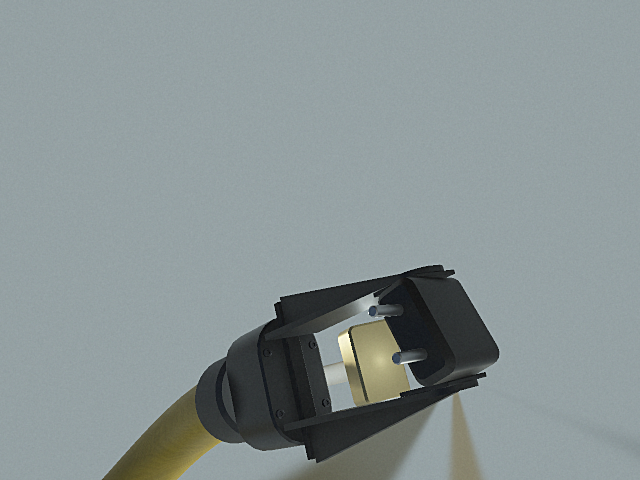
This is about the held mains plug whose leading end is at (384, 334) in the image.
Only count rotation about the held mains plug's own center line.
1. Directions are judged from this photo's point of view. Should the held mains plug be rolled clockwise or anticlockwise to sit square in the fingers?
Clockwise
